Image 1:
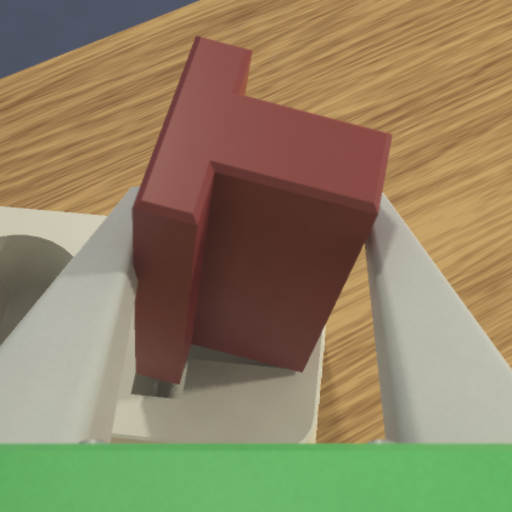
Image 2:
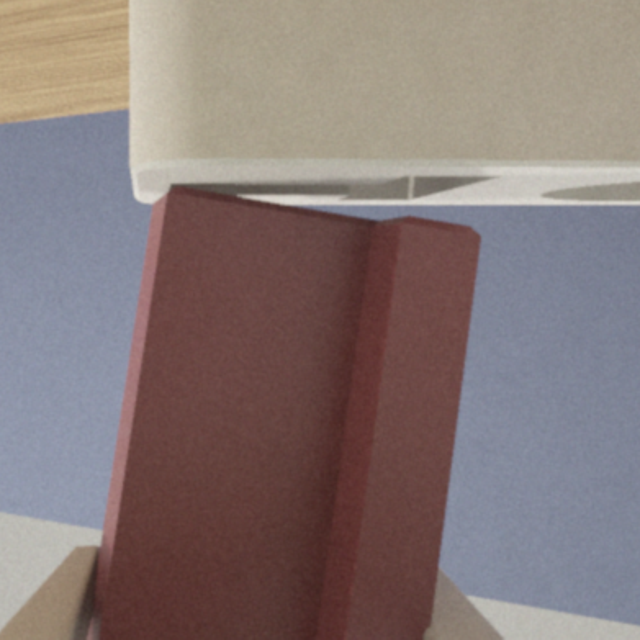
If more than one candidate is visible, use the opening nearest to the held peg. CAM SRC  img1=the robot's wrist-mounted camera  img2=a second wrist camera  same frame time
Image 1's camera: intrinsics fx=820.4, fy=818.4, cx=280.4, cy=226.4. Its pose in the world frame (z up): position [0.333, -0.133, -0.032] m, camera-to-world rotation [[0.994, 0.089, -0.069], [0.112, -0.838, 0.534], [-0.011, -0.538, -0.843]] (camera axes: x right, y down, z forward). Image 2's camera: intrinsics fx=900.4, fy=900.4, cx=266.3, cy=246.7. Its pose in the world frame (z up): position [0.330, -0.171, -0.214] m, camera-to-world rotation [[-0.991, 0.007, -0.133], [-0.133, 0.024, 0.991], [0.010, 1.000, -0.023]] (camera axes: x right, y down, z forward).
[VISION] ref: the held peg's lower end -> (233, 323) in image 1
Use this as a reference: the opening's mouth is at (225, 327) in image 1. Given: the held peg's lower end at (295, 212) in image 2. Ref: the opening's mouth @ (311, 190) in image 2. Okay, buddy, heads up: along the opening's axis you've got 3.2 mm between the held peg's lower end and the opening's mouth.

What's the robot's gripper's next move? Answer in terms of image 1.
Swing the held peg's back end 8° to the left and 4° further from the camera, pivoting on its leading end. Twist it 6° anticlockwise, as seen from its back end. Move the held peg 2.2 mm to the left and 0.9 mm further from the camera. Then push it straight in.

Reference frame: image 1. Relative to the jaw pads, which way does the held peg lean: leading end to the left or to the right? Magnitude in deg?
8° left
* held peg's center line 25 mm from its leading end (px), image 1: (244, 280)
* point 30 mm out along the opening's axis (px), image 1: (216, 270)
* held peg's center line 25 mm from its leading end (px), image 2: (271, 384)
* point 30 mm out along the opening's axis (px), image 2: (313, 397)
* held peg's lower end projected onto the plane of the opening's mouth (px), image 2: (295, 190)
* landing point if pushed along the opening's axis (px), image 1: (234, 328)

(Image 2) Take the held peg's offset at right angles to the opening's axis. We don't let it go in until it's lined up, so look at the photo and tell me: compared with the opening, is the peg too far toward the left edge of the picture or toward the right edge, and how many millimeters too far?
Toward the left edge, 2.3 mm
